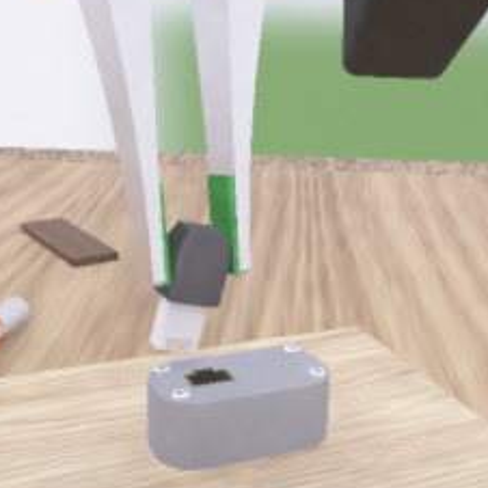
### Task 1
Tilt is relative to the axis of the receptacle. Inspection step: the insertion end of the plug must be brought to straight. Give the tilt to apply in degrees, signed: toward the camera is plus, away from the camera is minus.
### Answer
-6.0°
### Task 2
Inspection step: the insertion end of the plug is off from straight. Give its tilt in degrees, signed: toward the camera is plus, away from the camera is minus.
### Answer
6.0°
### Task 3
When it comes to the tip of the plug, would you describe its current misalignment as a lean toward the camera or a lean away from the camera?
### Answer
Toward
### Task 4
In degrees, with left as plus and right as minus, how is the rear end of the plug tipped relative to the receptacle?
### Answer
-13.4°
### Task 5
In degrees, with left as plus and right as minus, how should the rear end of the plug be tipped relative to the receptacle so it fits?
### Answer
+13.4°
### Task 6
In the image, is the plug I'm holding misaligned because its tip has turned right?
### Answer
No
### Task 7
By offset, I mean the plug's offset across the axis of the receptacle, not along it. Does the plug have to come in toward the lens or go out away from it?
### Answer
out
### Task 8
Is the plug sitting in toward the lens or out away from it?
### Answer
in
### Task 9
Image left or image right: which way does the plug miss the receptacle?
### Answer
Image left
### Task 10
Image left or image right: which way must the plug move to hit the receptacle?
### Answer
Image right
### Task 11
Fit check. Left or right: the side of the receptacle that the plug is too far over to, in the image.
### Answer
Left
